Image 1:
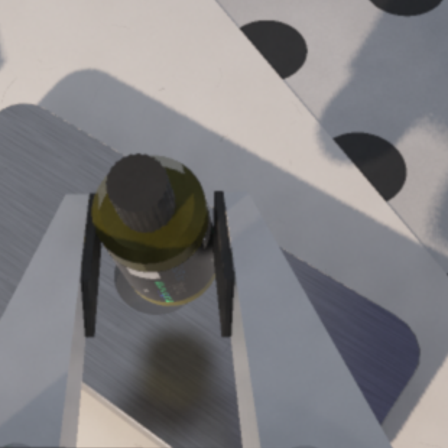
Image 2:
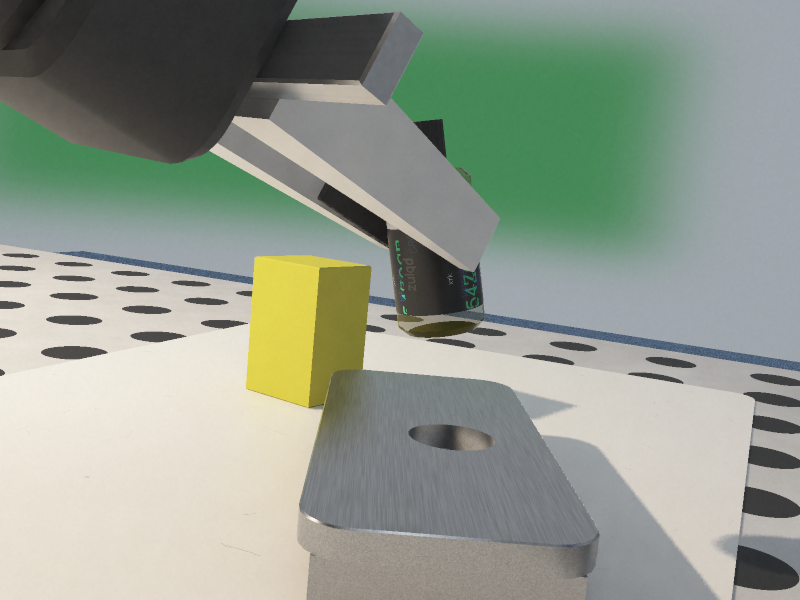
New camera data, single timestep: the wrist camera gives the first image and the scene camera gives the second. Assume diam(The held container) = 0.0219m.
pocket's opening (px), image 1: (156, 274)
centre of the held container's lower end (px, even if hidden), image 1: (172, 261)
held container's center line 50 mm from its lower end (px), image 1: (137, 185)
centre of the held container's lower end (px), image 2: (442, 329)
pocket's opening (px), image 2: (451, 436)
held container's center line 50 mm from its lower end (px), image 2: (420, 128)
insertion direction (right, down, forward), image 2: [-0.09, 0.99, 0.14]
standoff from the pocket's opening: 31 mm
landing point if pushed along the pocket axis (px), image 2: (430, 447)
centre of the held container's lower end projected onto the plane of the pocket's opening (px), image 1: (175, 313)

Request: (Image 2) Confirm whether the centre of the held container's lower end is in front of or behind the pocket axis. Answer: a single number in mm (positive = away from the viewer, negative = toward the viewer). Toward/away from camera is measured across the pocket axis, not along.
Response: -11

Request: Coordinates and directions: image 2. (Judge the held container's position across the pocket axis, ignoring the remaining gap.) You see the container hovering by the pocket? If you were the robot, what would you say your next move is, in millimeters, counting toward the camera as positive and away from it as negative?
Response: -11 mm

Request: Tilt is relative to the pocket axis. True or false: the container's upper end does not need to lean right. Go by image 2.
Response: false

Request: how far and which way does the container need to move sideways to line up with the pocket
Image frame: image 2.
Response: 5 mm right

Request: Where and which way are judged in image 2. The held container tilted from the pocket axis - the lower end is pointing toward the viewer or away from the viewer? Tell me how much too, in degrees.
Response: away, 3°
